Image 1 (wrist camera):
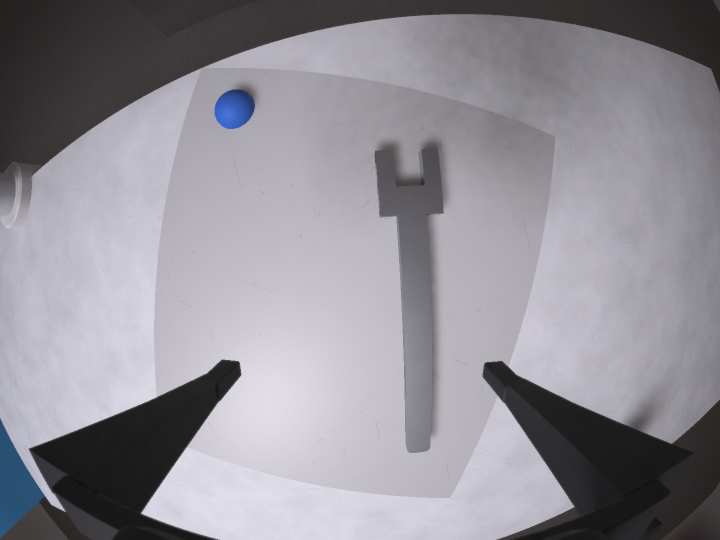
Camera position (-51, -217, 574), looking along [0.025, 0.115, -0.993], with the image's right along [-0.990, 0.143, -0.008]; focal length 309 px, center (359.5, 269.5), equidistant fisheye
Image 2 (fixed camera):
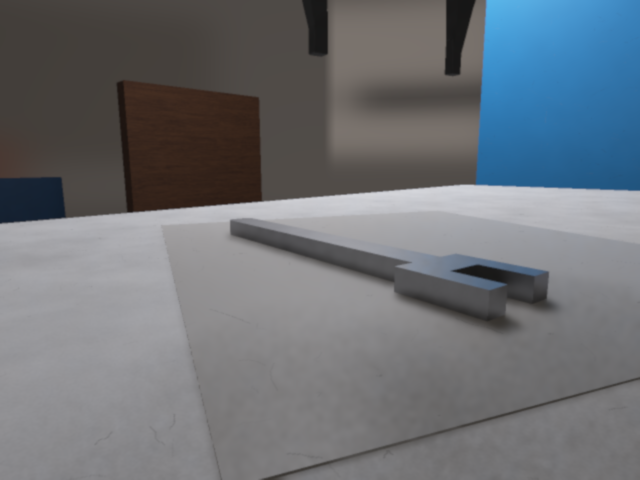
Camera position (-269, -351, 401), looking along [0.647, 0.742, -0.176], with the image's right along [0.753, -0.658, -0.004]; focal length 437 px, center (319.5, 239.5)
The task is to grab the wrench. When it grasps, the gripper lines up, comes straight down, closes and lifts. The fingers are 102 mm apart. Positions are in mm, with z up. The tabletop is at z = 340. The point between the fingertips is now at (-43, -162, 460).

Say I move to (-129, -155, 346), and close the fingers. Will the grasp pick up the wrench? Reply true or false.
false
